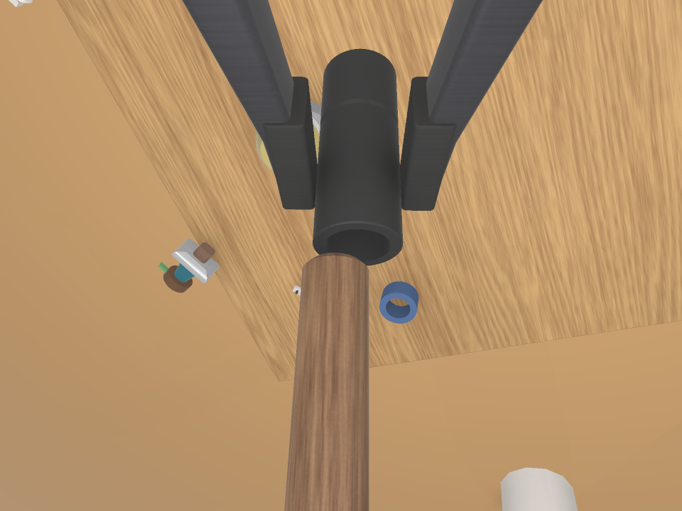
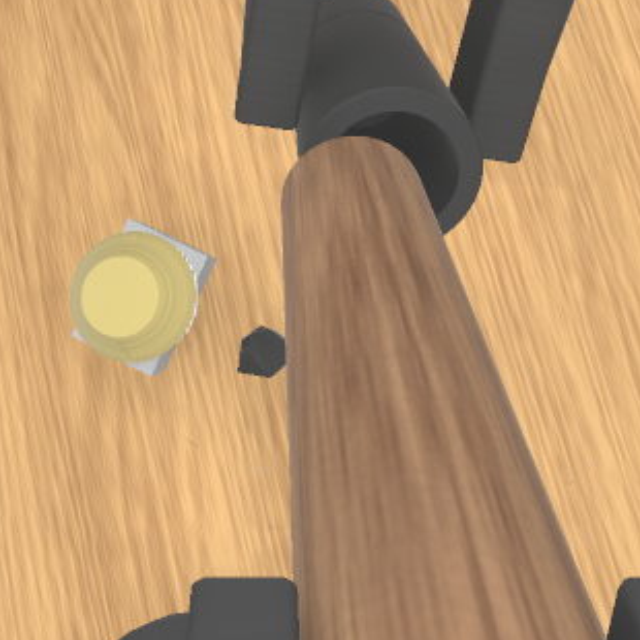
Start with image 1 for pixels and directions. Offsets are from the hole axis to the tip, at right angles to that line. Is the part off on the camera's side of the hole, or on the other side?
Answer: the other side

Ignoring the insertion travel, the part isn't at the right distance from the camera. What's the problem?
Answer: It's too far from the camera.

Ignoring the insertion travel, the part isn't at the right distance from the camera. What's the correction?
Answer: Bring it closer to the camera.

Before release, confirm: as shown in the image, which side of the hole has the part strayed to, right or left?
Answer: Left

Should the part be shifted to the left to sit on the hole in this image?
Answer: No

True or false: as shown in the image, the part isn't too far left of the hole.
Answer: False
